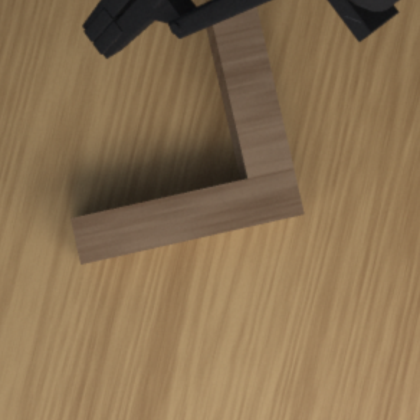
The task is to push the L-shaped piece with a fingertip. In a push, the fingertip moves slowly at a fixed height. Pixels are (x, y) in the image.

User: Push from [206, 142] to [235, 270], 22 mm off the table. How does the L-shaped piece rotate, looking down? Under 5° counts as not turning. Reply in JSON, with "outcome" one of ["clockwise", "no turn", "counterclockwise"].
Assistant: {"outcome": "no turn"}
